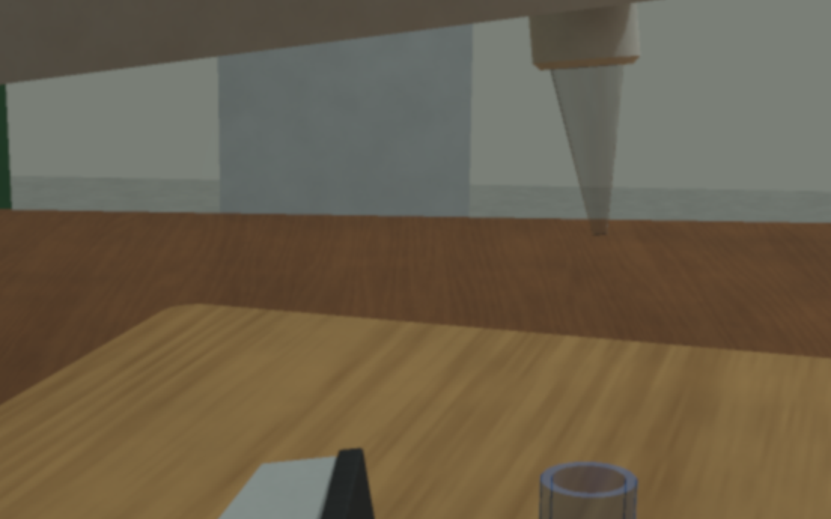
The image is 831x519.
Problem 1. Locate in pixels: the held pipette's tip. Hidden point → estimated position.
(599, 234)
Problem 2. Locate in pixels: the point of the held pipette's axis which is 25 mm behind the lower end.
(585, 52)
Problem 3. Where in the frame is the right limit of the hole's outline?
(626, 480)
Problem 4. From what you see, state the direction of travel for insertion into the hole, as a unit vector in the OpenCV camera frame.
[-0.05, 0.97, 0.24]
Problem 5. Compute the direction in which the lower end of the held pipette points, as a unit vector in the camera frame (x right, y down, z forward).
[0.07, 0.99, 0.12]
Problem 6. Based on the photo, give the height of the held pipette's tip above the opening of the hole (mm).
36.4 mm
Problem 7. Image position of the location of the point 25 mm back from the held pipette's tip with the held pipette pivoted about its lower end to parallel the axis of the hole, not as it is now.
(607, 53)
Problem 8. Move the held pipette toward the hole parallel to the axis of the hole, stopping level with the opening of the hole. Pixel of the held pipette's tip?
(589, 481)
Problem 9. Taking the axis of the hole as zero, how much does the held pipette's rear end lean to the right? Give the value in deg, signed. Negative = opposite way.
-7
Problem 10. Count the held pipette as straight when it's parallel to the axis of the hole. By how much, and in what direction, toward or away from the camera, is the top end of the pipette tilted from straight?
7° away from the camera
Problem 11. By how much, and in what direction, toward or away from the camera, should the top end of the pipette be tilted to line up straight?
7° toward the camera
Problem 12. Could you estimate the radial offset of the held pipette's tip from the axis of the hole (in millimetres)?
0.9 mm
